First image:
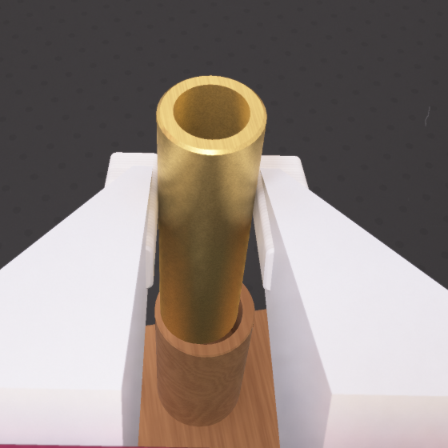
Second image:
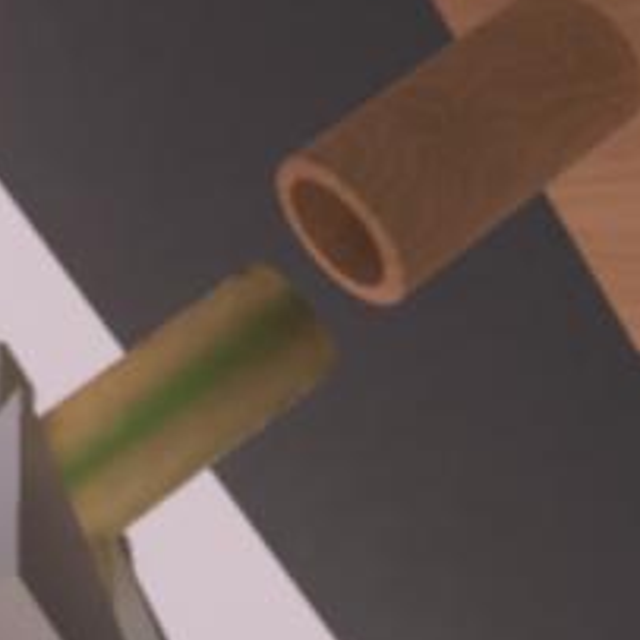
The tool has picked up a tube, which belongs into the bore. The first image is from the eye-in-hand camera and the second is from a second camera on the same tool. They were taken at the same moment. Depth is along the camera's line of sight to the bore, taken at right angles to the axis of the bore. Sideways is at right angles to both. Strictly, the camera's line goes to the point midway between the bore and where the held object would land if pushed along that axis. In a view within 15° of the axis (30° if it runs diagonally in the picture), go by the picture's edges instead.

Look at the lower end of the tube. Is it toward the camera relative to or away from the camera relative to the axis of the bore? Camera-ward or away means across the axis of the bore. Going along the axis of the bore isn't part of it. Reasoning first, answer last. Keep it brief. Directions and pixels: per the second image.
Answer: The second image: leading end at (291, 317), bore at (335, 233)
The first image: leading end at (198, 308), bore at (204, 309)
Let g be the gap along the axis, d the offset away from the second image's camera, and s the offset downward in the second image
s ≈ 5.8 mm
In the second image it looks 12.3 mm out along the axis: 0.92 g + 0.4 d - 0.01 s = 12.3
In the first image it looks -1.5 mm across the axis (right is positive): -0.55 d - 0.83 s = -1.5
Solving: g = 16.1 mm, d = -6.0 mm
So: Toward
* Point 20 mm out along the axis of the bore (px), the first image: (208, 270)
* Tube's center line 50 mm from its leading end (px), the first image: (207, 176)
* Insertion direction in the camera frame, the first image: [-0.02, 0.64, 0.77]
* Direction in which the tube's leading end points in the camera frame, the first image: [-0.02, 0.65, 0.76]
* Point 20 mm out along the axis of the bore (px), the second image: (235, 307)
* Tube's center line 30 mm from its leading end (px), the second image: (122, 442)
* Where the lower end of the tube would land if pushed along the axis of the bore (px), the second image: (374, 254)
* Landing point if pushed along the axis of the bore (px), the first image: (196, 337)
